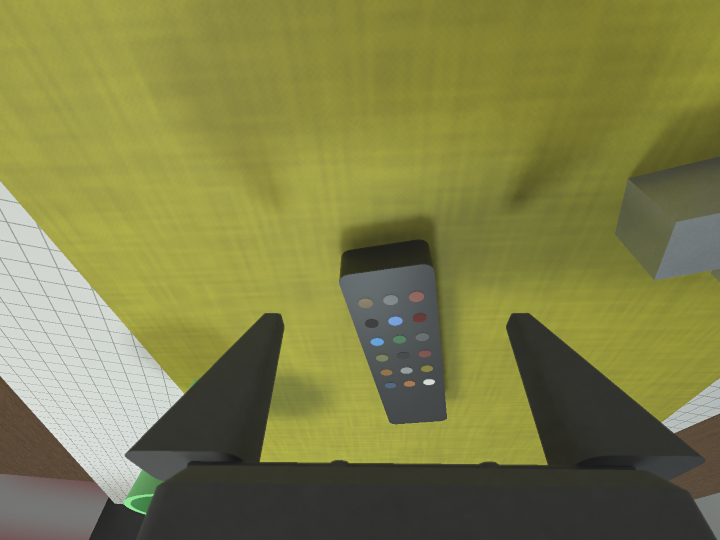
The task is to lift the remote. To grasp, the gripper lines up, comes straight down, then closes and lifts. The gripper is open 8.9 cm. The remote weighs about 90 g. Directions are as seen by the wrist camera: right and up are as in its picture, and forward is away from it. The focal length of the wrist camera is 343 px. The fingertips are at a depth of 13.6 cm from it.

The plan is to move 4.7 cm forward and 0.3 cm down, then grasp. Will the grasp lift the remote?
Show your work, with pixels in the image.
Open fingertips: (303, 313) and (470, 312)
Their height above the table: 0.7 cm
Way in: clear.
The fingers overlap it by 1.0 cm from their tips.
Width at the pads: 4.5 cm
Once gripped, the pads press on it about 15° from head-on.
Weight: about 90 g
Center of mass: (404, 354), 3.9 cm horizontally from the middle of where it's gripped
The pads can hold that.
Answer: Yes
